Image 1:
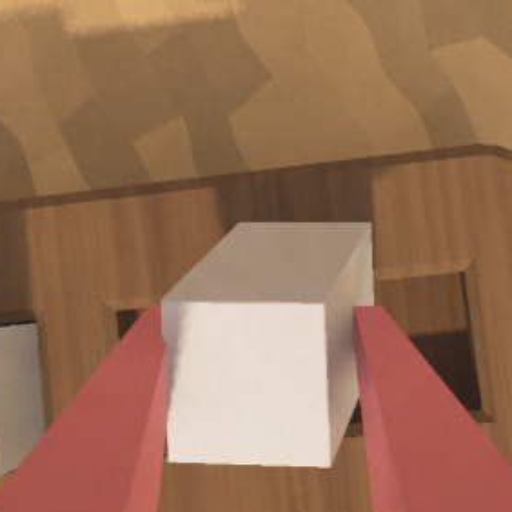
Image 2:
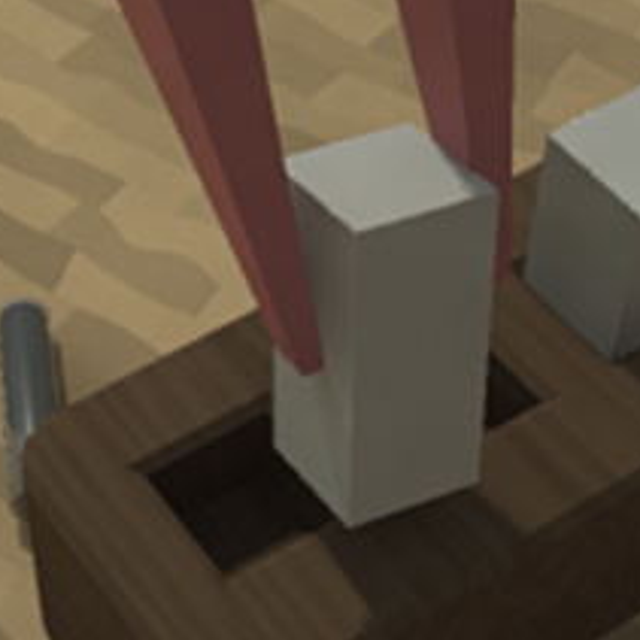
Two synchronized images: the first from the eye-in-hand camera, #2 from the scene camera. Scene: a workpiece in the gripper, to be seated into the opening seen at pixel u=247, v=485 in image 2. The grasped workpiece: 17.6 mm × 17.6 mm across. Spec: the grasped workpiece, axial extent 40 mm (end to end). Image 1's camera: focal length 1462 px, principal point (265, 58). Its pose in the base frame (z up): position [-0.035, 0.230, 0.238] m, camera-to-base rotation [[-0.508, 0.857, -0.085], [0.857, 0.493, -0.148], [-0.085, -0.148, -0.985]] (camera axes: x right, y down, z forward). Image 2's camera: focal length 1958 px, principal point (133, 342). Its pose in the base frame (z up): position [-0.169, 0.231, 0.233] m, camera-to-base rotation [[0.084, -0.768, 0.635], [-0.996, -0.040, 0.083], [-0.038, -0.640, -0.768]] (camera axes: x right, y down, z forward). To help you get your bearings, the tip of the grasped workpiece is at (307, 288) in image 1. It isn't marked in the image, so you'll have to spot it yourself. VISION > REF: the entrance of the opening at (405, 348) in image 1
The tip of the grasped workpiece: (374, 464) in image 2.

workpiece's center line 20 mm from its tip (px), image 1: (279, 330)
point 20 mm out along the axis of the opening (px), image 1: (406, 355)
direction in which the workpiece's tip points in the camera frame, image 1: [0.19, -0.10, 0.98]
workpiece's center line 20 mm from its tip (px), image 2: (379, 325)
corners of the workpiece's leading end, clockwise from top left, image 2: (274, 446), (398, 404), (478, 482), (348, 529)
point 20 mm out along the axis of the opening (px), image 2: (248, 383)
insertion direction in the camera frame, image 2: [0.04, 0.64, 0.77]
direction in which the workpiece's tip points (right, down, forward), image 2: [0.04, 0.82, 0.57]
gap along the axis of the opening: 6.0 mm
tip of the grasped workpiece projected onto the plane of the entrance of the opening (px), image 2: (371, 493)
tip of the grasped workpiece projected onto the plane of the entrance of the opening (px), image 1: (309, 287)
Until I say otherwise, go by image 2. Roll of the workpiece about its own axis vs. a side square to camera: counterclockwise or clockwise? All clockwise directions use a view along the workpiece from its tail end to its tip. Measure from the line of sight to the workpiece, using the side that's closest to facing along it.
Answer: counterclockwise
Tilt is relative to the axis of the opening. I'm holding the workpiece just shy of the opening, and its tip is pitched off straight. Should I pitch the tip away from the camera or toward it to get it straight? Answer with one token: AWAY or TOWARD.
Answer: AWAY
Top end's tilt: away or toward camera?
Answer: away
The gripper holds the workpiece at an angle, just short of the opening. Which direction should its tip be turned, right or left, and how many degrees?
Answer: Left, 2 degrees
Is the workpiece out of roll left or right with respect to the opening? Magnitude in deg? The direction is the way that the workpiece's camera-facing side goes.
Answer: 6° left
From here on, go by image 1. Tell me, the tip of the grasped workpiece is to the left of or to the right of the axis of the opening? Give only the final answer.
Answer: left
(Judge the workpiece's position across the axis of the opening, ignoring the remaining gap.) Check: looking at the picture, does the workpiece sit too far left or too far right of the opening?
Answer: Too far left
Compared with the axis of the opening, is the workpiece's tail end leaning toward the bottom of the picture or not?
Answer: yes
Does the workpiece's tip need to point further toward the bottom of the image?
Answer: Yes
